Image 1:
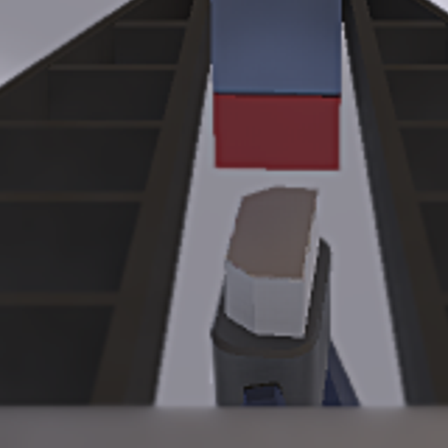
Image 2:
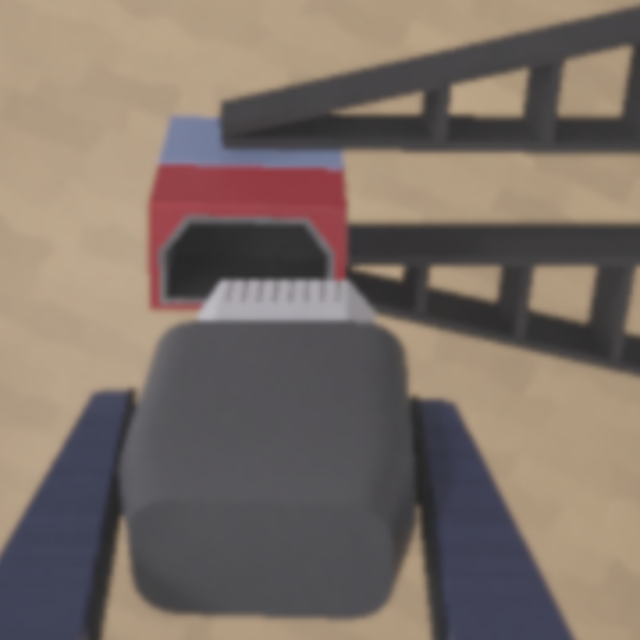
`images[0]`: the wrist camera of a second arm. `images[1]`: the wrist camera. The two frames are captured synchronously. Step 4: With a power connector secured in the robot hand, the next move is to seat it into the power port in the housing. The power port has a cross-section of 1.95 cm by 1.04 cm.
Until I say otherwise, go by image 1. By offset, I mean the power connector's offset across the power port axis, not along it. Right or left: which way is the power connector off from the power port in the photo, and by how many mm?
Left, 1.3 mm
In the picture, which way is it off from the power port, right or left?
left
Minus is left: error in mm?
-1.3 mm
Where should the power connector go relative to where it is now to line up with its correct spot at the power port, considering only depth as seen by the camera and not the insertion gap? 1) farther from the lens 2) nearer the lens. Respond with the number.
1
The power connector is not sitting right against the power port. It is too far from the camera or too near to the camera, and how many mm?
Too near to the camera, by 4.8 mm.
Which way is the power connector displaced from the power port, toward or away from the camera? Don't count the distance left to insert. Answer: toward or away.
toward
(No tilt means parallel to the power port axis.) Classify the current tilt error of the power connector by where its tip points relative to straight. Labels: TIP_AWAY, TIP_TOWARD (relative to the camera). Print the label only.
TIP_TOWARD
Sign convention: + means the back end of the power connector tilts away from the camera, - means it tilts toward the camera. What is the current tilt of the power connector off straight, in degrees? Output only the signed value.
+4
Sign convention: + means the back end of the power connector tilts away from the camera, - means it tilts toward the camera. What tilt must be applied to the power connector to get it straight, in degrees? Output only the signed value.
-4
